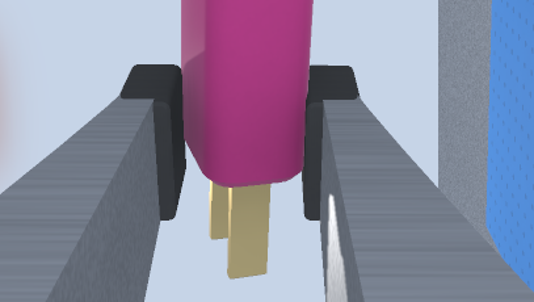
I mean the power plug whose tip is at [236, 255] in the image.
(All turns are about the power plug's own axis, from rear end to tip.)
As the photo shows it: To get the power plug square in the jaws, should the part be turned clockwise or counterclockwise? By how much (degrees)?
18° clockwise
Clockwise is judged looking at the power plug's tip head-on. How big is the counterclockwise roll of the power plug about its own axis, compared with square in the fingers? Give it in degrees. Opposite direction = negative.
-18
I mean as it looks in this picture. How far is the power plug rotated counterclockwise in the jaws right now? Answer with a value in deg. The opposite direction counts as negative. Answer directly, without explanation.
18
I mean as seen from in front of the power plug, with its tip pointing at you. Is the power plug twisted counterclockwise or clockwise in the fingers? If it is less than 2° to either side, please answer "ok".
clockwise
